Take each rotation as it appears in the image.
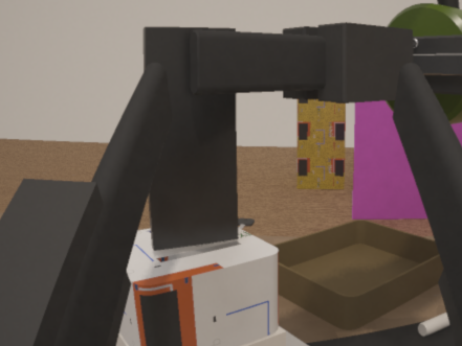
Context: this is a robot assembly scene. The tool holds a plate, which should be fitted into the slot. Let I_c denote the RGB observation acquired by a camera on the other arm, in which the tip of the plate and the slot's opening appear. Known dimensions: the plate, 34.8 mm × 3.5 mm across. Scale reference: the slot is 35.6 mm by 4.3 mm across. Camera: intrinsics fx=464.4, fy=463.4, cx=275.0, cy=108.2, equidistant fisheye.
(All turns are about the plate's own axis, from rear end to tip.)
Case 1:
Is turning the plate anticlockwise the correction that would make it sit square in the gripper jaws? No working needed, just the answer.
yes
